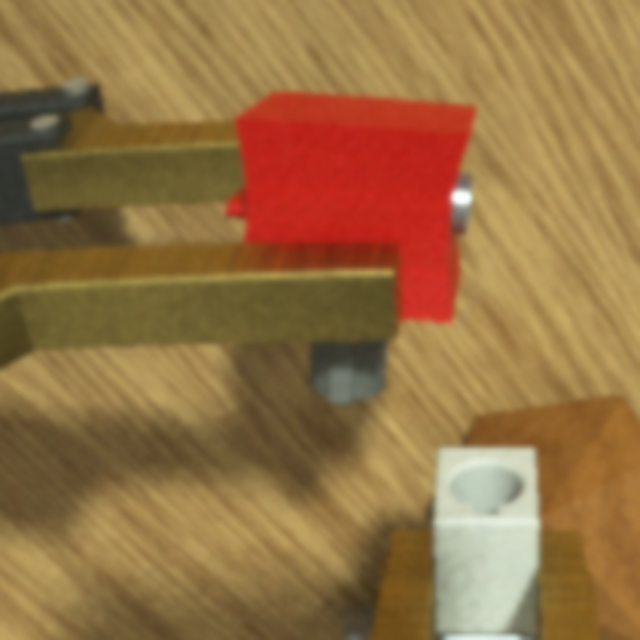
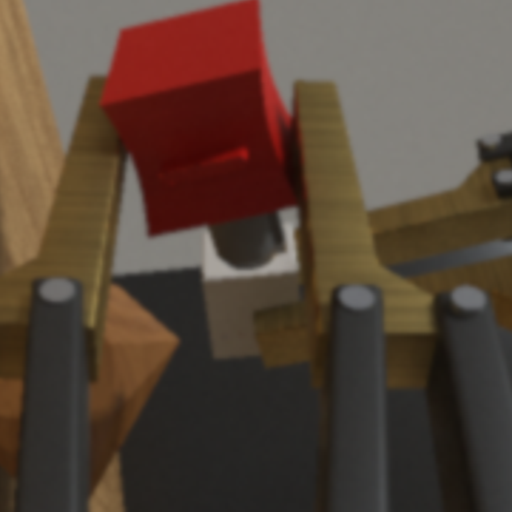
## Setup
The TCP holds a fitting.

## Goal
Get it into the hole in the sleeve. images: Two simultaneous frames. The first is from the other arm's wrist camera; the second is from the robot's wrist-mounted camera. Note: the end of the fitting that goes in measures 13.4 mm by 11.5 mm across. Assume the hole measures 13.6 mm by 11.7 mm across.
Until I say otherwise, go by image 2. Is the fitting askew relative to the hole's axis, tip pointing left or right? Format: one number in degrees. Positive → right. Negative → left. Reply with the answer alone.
9

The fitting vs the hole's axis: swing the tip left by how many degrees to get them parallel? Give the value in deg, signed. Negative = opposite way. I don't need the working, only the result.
9

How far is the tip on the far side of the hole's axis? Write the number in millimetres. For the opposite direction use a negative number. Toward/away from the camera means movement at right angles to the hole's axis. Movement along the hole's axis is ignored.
-21.1

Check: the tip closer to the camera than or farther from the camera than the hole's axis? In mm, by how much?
21.1 mm closer

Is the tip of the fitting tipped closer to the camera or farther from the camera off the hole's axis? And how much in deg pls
6° closer

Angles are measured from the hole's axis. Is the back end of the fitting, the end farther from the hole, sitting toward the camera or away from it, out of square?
Away from it

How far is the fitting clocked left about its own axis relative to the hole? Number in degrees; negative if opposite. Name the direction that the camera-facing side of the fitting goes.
2

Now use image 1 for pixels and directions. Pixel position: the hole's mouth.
[486, 482]

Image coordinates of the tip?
[346, 385]

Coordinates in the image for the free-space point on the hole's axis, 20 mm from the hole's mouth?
[486, 376]

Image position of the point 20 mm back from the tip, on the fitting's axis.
[354, 259]

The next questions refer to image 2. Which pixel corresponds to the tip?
[246, 247]

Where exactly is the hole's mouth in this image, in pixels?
[248, 250]

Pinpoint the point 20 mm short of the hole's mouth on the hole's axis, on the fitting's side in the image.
[240, 174]

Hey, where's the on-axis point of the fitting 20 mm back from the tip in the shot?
[218, 157]

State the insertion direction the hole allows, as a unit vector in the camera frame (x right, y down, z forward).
[0.09, 0.82, 0.56]

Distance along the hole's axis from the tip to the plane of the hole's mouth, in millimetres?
18.6 mm

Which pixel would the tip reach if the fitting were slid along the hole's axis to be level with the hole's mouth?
[254, 318]

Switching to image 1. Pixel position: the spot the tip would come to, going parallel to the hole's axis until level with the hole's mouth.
[355, 483]

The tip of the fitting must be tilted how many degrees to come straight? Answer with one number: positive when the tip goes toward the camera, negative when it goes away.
-9°
